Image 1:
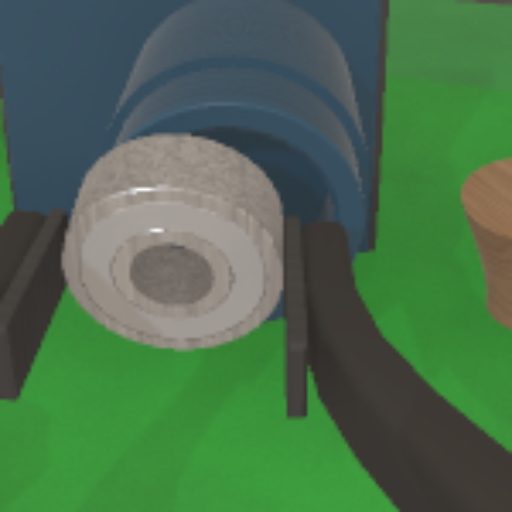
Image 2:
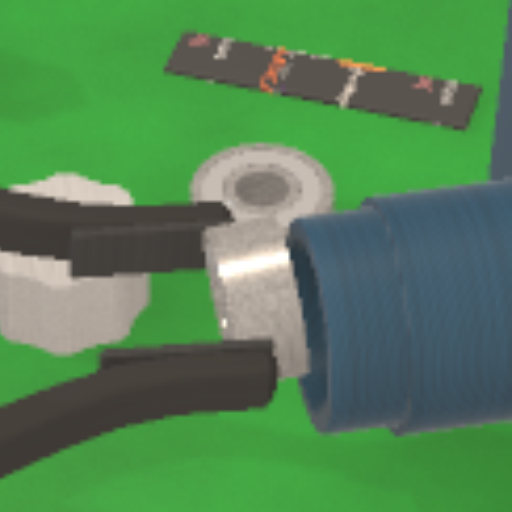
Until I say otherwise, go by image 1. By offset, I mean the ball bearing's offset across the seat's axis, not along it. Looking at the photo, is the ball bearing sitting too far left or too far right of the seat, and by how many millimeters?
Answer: Too far left, 7.6 mm
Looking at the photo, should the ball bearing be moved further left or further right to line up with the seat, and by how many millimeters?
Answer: Further right, 7.6 mm
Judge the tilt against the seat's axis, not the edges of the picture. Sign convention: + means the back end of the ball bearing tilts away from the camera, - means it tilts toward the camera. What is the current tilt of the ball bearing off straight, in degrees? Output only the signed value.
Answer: +6
